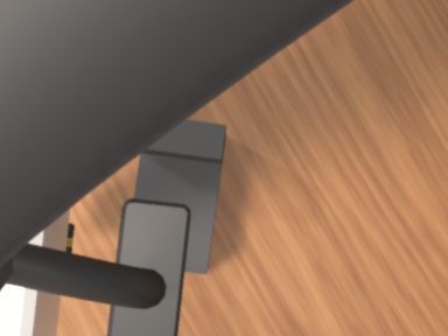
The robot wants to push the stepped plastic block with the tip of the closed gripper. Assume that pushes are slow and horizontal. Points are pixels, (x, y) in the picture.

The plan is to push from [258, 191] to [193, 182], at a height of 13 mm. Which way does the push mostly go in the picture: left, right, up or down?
left

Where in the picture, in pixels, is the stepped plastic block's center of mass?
[178, 179]

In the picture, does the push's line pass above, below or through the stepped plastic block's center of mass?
Through it

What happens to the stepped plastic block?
It slides along with almost no turn.
